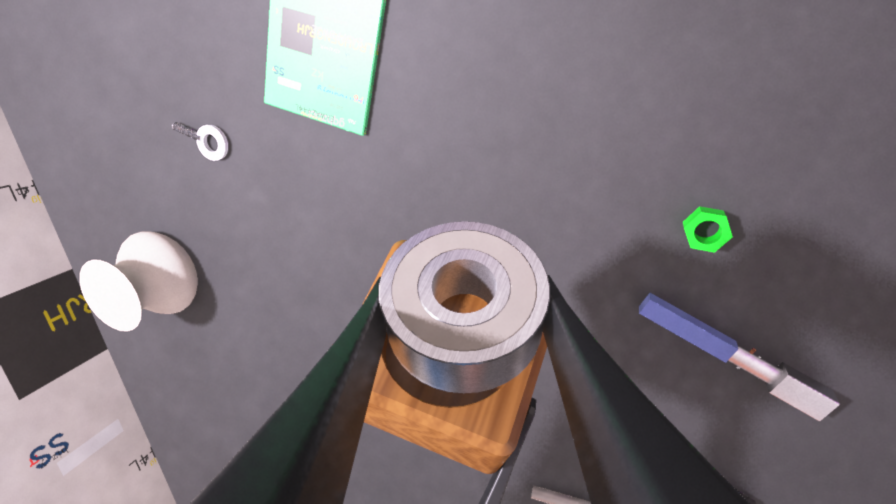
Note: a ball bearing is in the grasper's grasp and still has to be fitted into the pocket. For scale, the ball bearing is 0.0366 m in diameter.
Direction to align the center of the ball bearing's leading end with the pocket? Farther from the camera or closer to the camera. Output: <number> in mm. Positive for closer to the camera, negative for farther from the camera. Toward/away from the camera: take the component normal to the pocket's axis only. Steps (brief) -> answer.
Leading end at (464, 318), pocket at (451, 334)
Gap along the axis ≈ 16.1 mm
Pushed straight in, it lands at (462, 341)
Its miss has a component of 6.4 px closer to the camera
Scale that way ≈ 3.61 px/mm
Offset = 6.4 / 3.61 = 1.8 mm
Final answer: -1.8
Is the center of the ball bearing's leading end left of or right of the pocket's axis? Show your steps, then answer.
Leading end at (464, 318), pocket at (451, 334)
Gap along the axis ≈ 16.1 mm
Pushed straight in, it lands at (462, 341)
Its miss has a component of 11.2 px right
Scale that way ≈ 3.79 px/mm
Offset = 11.2 / 3.79 = 3.0 mm
Final answer: Right
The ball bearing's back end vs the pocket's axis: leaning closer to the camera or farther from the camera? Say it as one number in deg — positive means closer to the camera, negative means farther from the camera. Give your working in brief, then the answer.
If it were straight, the ball bearing would be seen about 22° from end-on
It's seen about 30° from end-on
Its back end leans 30 - 22 = 8° farther from the camera, so its leading end points closer to the camera
Final answer: -8
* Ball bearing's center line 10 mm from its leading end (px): (464, 295)
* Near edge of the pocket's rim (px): (446, 406)
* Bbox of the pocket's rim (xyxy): [380, 271, 521, 406]
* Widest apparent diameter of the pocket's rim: 141 px
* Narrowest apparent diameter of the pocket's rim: 134 px
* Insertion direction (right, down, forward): [-0.01, 0.49, 0.87]
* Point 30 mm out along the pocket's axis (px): (453, 285)
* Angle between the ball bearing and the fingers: 57°
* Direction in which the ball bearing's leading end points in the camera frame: [0.03, 0.61, 0.79]
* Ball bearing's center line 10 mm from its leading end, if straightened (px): (466, 301)
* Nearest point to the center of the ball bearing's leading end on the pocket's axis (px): (452, 310)
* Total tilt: 9°
